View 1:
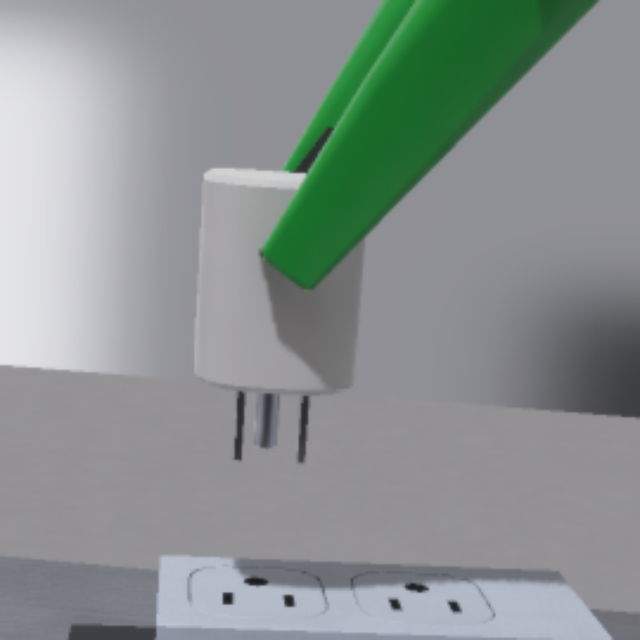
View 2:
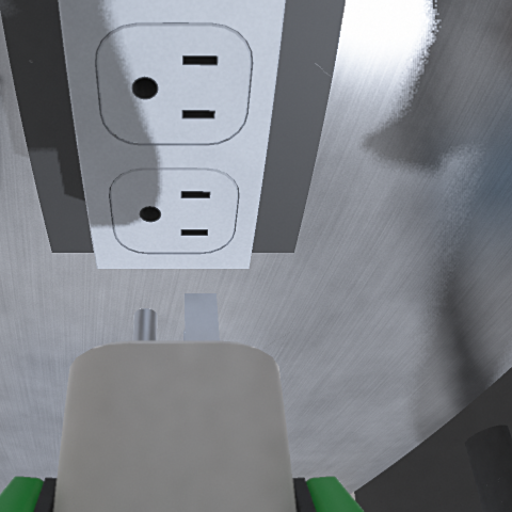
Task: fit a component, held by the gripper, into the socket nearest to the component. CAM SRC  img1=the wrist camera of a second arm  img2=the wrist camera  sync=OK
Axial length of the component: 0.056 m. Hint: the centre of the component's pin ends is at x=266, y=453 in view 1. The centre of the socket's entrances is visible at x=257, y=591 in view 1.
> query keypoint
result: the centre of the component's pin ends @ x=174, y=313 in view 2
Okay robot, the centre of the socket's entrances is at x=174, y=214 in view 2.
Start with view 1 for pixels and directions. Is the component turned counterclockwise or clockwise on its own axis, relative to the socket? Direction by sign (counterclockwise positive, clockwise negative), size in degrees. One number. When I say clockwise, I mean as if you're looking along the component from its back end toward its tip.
0

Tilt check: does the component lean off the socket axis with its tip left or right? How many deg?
0°

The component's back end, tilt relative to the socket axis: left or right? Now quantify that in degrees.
0°

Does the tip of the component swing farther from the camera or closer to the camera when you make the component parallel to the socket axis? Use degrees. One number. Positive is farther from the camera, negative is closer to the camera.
0
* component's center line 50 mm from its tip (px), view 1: x=283, y=208
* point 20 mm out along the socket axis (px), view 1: x=263, y=500
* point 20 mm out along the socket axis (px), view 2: x=174, y=276
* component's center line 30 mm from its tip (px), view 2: x=174, y=450
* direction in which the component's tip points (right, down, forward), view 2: [0.00, -0.74, 0.68]
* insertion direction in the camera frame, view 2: [0.00, -0.74, 0.68]
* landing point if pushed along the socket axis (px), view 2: x=174, y=214
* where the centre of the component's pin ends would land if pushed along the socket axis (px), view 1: x=257, y=591
